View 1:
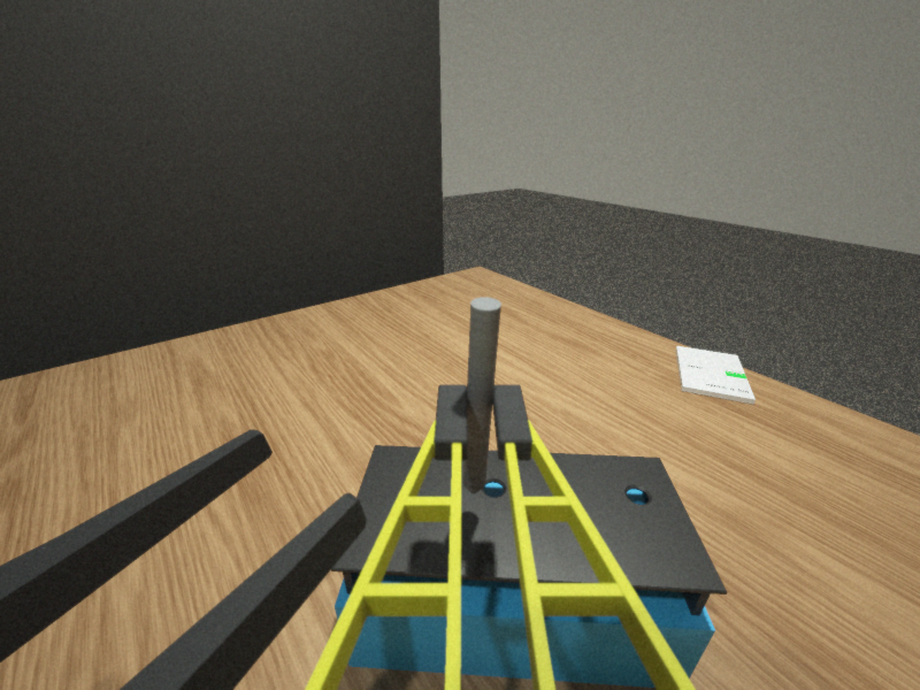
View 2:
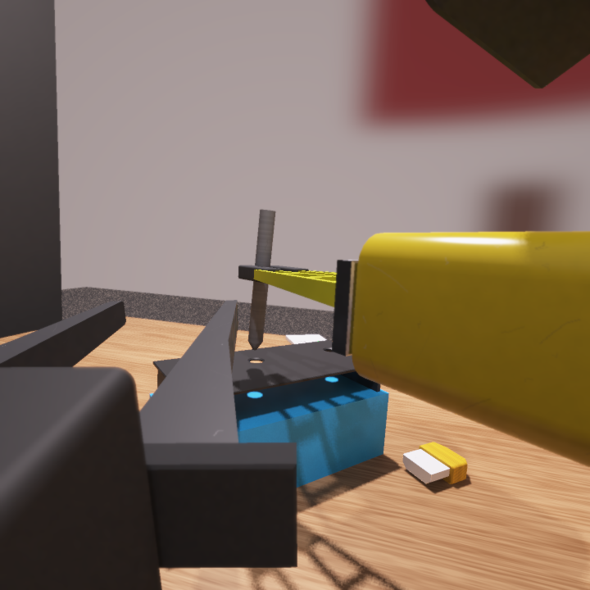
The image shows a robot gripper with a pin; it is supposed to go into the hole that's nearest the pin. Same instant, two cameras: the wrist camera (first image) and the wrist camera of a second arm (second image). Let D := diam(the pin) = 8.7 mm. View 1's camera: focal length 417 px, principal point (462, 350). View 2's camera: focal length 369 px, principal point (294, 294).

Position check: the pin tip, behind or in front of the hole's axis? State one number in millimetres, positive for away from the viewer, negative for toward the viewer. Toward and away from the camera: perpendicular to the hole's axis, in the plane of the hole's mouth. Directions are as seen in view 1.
-12.8
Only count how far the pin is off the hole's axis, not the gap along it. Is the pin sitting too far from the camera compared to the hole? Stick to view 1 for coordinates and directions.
No
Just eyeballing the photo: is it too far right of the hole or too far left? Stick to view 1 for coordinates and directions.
It's too far left.
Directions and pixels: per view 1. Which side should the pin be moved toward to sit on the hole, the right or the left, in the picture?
right
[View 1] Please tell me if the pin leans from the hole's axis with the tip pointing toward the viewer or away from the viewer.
Away
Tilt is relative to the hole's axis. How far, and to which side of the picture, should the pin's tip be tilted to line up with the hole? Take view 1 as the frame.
2° to the right
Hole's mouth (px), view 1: (493, 487)
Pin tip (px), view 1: (473, 491)
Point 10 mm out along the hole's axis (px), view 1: (494, 470)
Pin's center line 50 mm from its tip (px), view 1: (480, 387)
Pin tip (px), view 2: (254, 349)
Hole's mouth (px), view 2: (256, 360)
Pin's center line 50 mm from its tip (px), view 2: (262, 264)
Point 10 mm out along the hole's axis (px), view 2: (256, 344)
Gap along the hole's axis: 11.3 mm
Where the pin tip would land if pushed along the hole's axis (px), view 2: (253, 368)
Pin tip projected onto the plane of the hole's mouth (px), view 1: (473, 511)
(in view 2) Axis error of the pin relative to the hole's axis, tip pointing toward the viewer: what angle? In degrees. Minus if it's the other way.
-2
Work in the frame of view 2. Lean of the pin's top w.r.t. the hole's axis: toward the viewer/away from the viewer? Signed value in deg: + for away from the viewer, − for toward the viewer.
-2
